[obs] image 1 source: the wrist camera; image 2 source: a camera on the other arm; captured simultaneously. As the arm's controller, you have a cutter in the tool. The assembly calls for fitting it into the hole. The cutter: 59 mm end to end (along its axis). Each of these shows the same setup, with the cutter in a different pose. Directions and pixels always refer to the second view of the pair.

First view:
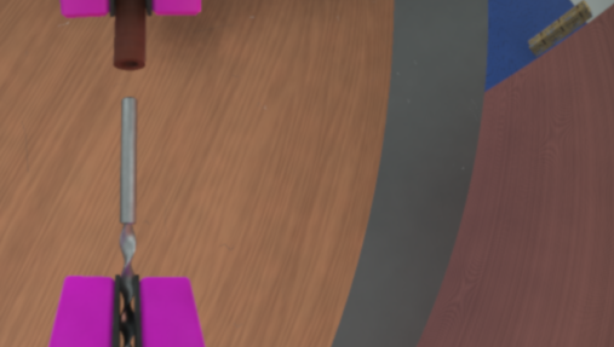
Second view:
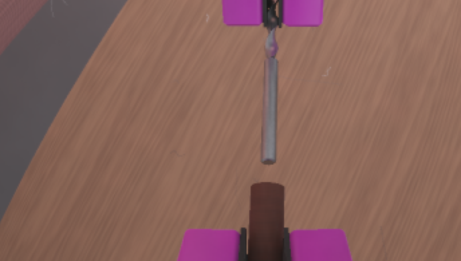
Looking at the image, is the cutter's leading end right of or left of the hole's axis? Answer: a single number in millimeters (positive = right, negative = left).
0.0
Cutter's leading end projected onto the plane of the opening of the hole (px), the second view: (267, 191)
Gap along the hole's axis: 6.6 mm

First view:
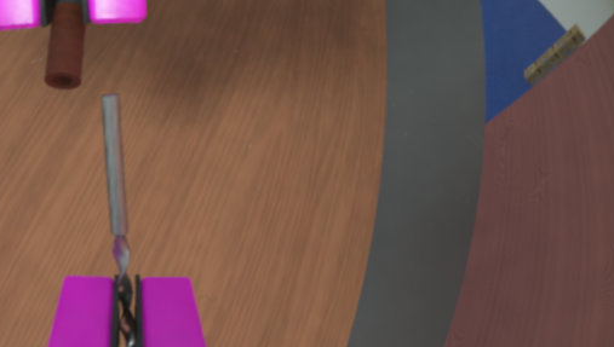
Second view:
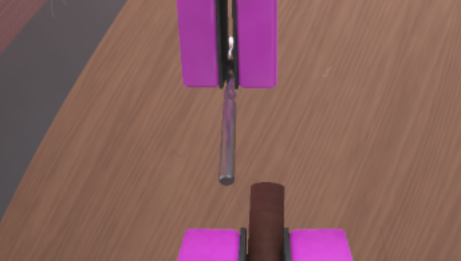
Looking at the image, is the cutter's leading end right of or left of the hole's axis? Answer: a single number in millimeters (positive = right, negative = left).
-8.5
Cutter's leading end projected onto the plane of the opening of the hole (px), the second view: (226, 188)
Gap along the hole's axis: 1.7 mm

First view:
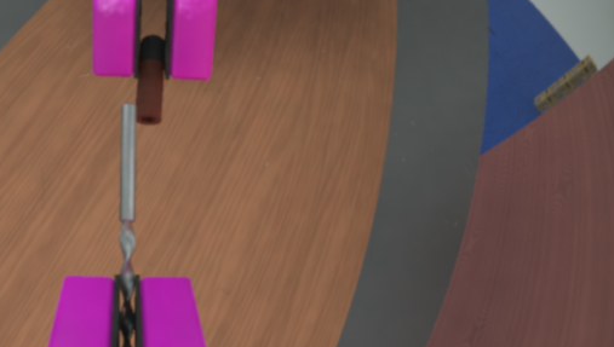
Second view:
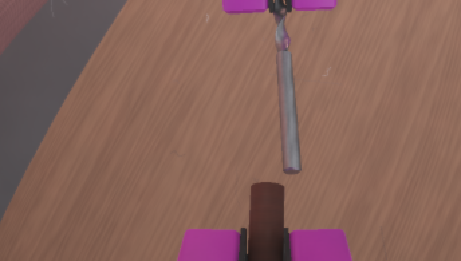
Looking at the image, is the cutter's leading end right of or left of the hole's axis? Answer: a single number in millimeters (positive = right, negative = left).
4.7
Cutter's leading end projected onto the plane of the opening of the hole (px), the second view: (292, 173)
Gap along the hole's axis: 0.2 mm

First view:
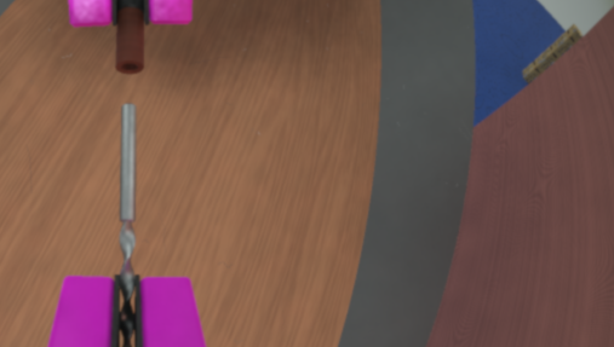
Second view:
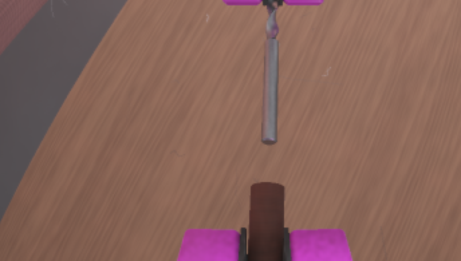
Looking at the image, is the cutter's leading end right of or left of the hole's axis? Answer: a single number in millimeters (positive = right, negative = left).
0.0
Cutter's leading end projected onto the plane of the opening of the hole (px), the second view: (267, 187)
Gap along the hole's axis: 10.0 mm

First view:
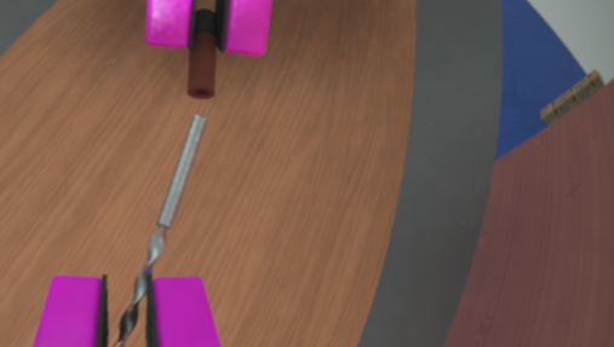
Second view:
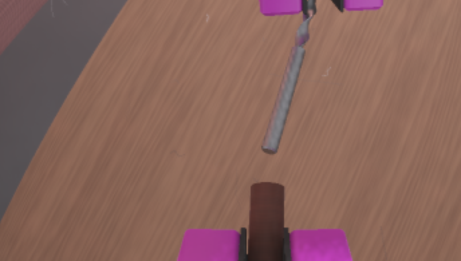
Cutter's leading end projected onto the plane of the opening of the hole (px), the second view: (267, 184)
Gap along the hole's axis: 7.2 mm
